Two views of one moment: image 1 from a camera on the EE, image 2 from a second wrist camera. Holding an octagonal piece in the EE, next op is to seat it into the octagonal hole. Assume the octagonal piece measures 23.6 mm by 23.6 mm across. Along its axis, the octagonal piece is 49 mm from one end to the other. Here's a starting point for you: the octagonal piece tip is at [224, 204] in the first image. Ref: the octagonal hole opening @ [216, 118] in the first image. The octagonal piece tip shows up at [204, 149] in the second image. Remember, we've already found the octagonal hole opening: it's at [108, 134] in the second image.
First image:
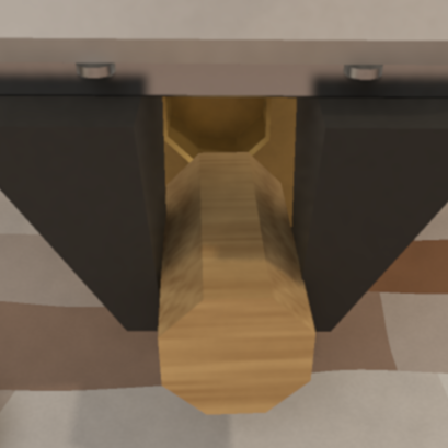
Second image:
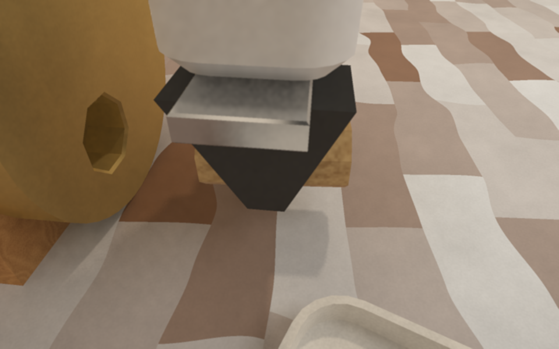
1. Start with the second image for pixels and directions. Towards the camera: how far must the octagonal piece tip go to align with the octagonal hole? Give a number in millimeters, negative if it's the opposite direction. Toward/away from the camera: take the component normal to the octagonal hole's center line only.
4.7

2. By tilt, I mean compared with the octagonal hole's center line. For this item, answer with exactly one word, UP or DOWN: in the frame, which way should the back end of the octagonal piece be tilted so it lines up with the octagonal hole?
DOWN

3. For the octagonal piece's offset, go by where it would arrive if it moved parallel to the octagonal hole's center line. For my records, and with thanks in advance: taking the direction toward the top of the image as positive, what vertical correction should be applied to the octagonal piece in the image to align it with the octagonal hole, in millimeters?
+2.9 mm

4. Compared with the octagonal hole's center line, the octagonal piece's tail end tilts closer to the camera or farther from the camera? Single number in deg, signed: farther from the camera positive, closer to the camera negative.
1
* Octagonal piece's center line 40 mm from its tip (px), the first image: [233, 323]
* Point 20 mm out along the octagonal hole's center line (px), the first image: [214, 155]
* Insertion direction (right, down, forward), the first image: [-0.01, -0.63, 0.78]
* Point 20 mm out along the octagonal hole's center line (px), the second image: [164, 138]
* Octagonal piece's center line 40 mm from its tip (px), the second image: [319, 151]
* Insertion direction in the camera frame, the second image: [-0.99, -0.07, 0.08]
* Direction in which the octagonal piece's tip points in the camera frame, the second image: [-1.00, -0.02, 0.06]
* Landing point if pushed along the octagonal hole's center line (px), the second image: [115, 143]
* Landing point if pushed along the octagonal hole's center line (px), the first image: [225, 138]
